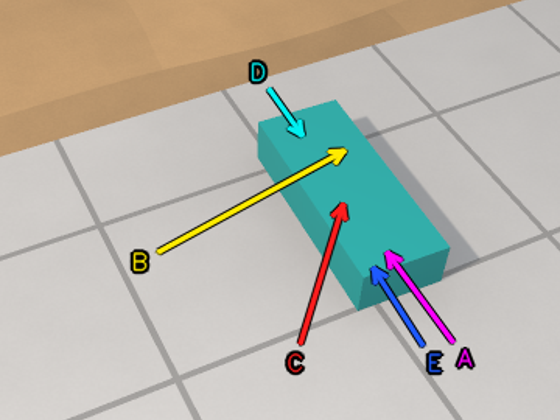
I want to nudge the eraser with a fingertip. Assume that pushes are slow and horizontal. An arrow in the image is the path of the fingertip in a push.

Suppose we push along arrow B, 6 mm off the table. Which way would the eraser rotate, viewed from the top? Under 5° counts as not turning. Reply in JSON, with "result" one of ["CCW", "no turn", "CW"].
{"result": "CW"}

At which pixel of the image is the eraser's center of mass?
(346, 198)

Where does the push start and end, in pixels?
From (159, 251) to (343, 151)
